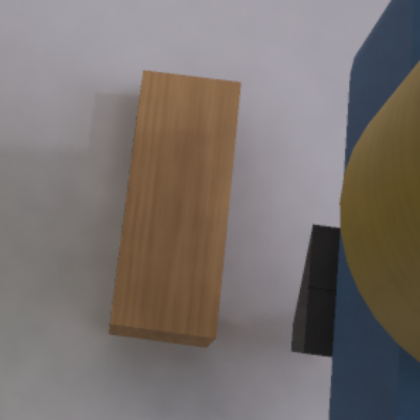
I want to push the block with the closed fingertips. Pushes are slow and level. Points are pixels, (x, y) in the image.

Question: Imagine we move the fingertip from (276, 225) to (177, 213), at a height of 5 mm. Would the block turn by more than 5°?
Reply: No
